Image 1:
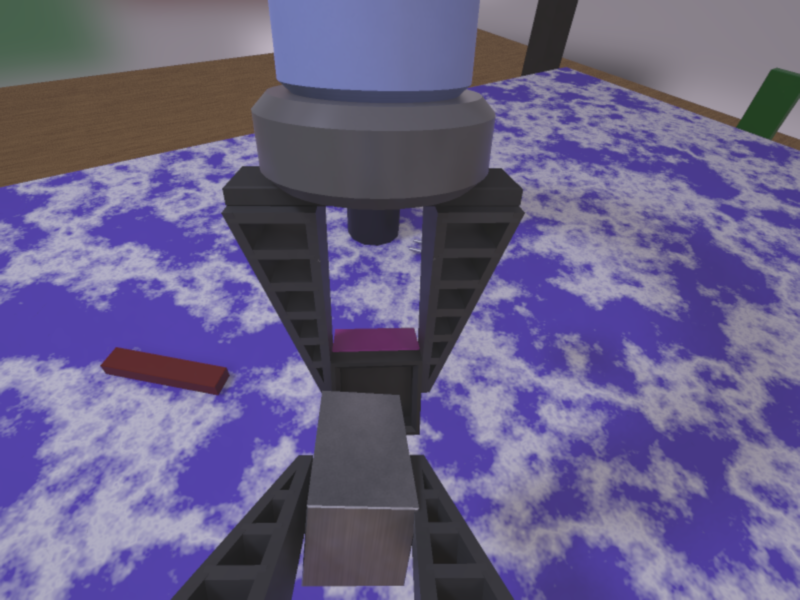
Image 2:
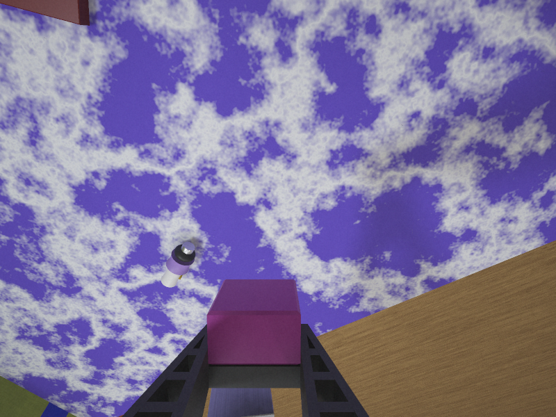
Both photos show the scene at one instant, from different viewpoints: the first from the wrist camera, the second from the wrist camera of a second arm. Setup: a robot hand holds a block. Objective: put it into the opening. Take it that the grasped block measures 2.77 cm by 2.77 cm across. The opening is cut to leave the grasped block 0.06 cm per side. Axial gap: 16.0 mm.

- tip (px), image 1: (357, 424)
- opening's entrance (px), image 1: (377, 400)
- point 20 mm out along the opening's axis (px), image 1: (378, 433)
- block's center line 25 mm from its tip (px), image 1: (357, 474)
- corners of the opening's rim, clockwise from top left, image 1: (339, 371), (413, 369), (411, 428), (342, 431)
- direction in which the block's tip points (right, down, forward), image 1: [-0.10, -0.35, 0.93]
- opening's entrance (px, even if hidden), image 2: (257, 359)
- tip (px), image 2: (240, 393)
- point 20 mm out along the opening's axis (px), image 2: (258, 399)
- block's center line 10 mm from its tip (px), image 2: (241, 413)
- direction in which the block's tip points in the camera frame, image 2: [-0.02, -0.99, -0.10]
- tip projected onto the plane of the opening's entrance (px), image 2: (240, 361)
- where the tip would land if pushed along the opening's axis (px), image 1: (358, 399)

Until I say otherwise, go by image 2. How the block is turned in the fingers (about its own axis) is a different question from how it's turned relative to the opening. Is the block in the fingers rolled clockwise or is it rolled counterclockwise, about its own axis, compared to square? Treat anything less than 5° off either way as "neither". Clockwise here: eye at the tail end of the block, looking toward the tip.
clockwise

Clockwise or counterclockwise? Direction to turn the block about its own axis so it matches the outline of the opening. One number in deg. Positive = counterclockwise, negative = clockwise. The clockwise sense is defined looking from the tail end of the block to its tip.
7

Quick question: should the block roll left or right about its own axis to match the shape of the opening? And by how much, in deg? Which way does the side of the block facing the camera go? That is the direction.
7° left

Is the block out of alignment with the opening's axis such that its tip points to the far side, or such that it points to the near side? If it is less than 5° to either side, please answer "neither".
neither
